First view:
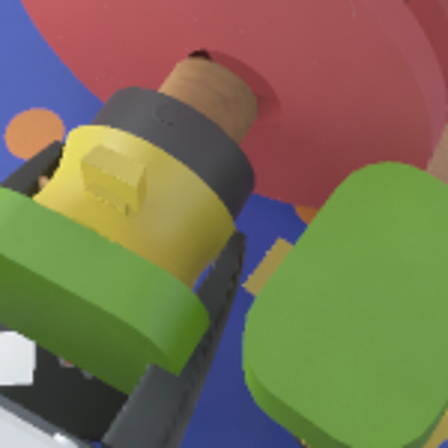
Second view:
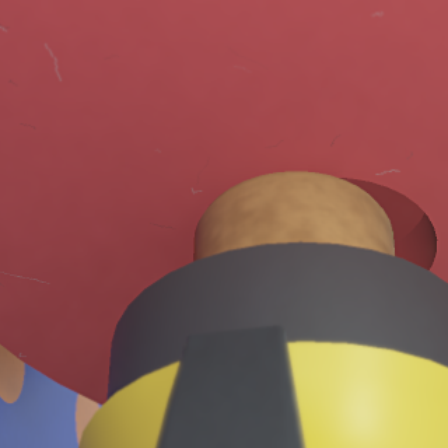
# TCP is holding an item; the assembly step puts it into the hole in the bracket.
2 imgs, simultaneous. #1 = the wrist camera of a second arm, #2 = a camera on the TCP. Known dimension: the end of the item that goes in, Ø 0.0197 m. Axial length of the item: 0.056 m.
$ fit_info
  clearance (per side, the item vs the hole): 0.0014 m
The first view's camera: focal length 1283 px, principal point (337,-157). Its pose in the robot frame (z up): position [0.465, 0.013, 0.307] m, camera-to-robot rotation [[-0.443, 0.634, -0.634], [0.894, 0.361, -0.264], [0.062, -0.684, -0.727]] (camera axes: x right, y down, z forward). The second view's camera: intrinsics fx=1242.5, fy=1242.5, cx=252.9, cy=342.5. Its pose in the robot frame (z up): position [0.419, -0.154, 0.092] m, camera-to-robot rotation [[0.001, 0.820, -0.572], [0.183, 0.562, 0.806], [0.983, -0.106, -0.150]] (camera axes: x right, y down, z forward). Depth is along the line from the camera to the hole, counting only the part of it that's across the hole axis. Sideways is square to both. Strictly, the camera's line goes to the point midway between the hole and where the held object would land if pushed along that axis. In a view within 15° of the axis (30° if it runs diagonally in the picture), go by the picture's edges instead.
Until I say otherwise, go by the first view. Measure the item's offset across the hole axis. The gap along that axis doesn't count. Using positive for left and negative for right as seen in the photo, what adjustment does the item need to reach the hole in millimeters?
-2.4 mm

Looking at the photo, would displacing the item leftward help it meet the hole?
No

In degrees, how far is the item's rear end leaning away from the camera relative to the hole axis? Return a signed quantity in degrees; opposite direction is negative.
0

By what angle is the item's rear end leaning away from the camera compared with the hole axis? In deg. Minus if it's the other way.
0

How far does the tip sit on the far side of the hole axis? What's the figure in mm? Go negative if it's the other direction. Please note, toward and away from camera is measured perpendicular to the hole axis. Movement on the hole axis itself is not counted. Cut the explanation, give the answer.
+3.7

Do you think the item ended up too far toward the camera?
No
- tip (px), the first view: (218,89)
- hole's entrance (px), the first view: (233,88)
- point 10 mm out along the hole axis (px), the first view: (208,125)
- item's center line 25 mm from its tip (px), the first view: (153,186)
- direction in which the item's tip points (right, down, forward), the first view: [0.44, -0.63, 0.63]
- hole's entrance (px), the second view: (325,252)
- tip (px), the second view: (293,235)
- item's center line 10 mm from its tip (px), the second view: (295,317)
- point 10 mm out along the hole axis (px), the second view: (329,333)
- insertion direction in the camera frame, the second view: [0.00, -0.82, 0.57]
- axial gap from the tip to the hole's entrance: 0.2 mm
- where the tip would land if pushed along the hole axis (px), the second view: (293,234)
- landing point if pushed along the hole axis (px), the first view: (218,88)

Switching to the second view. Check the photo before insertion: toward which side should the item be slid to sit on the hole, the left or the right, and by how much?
The right, 3.2 mm

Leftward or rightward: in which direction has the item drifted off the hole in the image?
Leftward
